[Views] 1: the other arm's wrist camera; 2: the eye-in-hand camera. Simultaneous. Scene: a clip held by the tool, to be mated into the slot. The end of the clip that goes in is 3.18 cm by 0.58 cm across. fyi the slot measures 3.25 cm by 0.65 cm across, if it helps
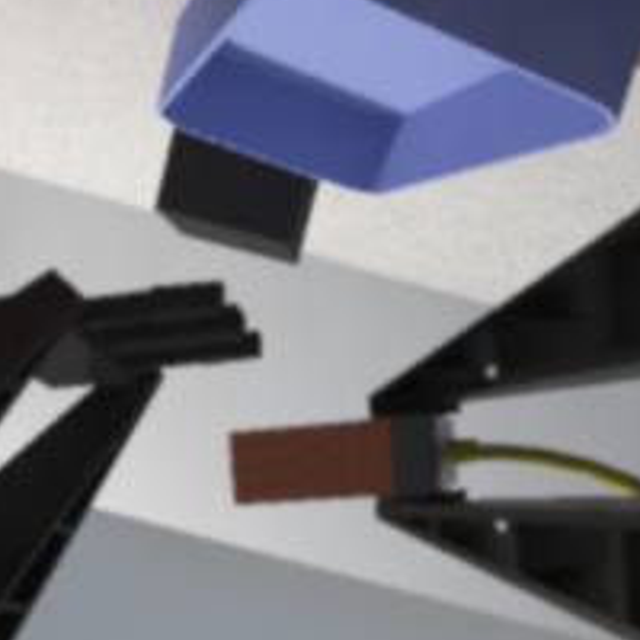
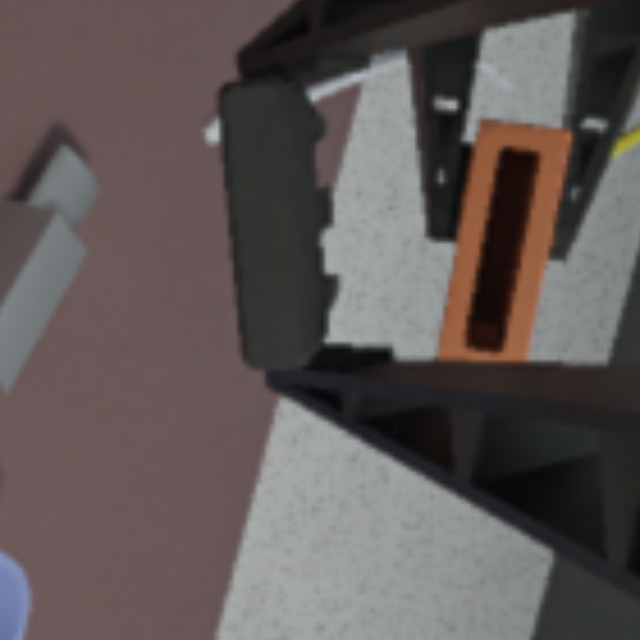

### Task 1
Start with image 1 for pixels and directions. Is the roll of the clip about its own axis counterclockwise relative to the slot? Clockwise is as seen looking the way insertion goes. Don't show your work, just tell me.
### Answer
yes
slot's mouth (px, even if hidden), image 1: (260, 466)
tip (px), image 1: (242, 321)
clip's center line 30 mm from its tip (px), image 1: (107, 337)
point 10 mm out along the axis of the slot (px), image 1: (215, 470)
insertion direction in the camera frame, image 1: [0.96, -0.06, -0.26]
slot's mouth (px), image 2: (501, 251)
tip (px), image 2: (315, 207)
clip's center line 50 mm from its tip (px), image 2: (266, 224)
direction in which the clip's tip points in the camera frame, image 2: [0.26, -0.13, 0.96]
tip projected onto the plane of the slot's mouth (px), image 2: (316, 206)
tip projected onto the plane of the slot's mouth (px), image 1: (245, 321)
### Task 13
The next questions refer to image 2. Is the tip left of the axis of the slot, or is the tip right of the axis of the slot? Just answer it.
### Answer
left
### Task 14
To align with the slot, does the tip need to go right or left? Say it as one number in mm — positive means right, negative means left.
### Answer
29
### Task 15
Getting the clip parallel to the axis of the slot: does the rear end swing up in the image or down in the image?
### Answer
down
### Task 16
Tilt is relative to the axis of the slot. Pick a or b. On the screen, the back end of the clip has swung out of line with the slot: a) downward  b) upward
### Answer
b
